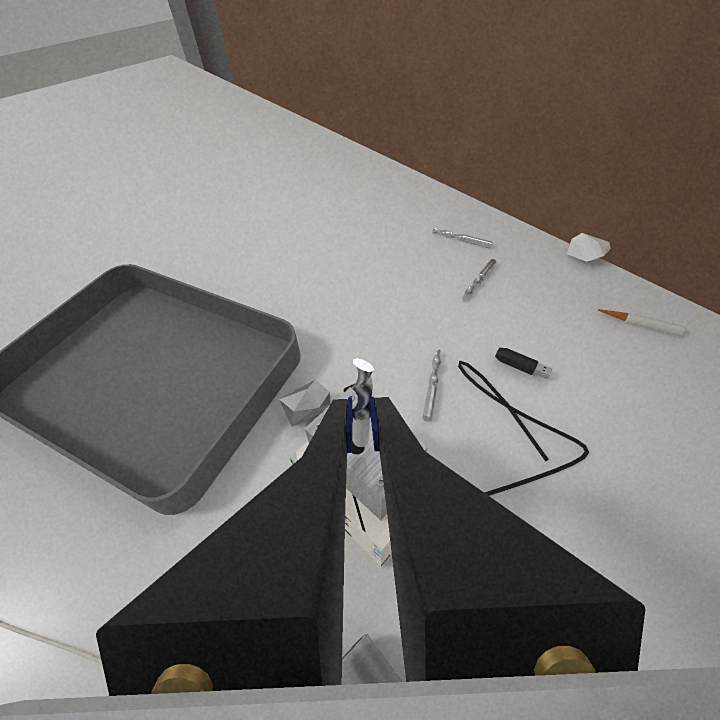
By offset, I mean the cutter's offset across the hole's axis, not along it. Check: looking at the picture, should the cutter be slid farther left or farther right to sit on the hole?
Farther left

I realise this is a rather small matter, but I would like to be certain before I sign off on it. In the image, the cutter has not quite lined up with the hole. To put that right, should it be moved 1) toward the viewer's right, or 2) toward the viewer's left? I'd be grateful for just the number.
2

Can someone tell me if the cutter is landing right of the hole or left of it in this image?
It's landing right of it.

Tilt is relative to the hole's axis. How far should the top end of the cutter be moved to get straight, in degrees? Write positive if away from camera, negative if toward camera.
+5°

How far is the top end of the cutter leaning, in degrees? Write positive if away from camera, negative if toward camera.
-5°

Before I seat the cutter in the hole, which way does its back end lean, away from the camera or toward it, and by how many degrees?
Toward the camera, by 5 degrees.

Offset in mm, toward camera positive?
2.7 mm

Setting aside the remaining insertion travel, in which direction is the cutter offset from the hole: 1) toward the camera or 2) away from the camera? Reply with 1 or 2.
1

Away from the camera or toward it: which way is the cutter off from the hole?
toward

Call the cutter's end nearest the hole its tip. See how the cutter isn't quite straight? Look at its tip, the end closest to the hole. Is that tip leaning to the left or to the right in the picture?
Left

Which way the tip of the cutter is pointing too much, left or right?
It points too much to the left.
